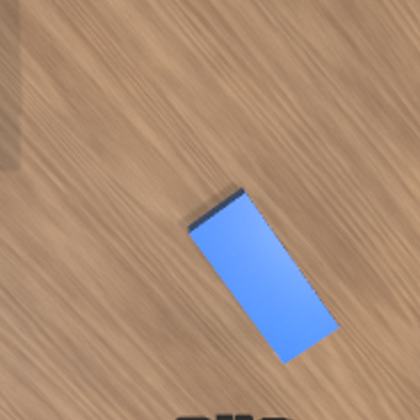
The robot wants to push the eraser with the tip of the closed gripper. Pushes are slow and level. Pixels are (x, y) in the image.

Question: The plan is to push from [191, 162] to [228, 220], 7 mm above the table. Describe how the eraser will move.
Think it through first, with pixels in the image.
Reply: In the image, it goes mostly down.
The center of mass is at [263, 276].
The push's line passes through the center of mass.
Pushing down, through the center of mass, slides it with almost no turn.
Answer: It slides along with almost no turn.
